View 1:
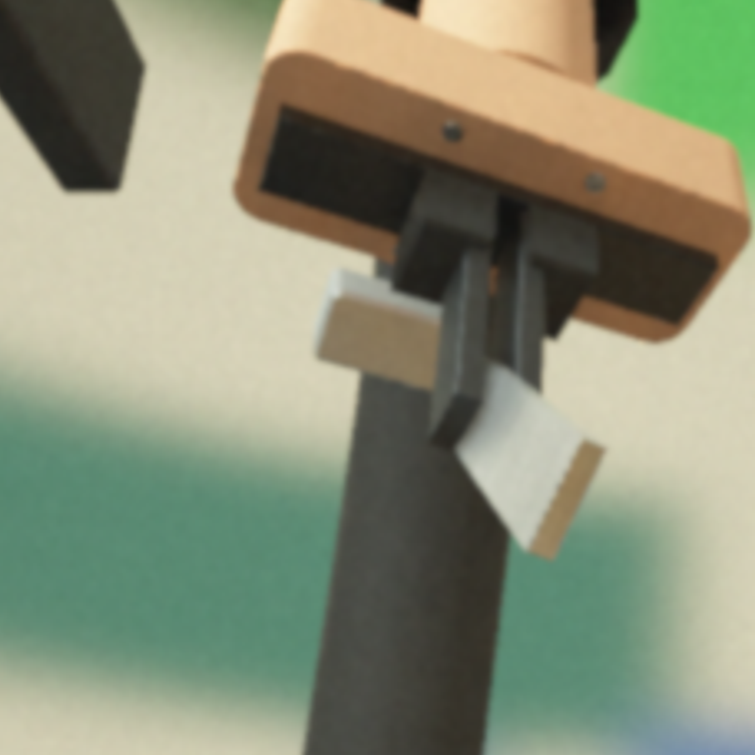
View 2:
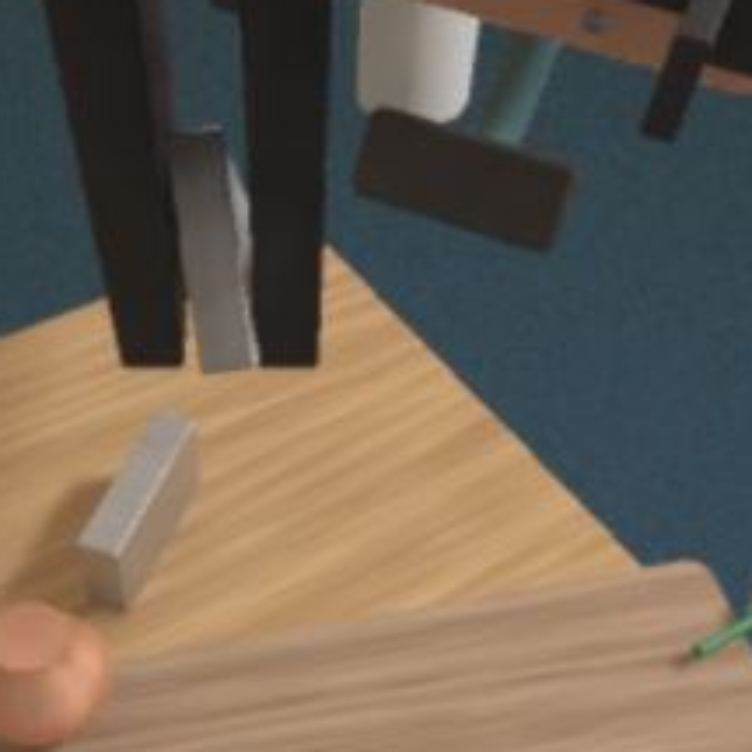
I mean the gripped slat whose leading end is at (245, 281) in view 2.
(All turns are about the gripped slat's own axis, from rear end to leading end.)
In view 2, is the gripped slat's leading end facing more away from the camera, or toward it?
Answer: away
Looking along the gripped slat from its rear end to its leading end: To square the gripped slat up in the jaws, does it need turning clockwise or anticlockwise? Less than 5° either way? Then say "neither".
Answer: clockwise
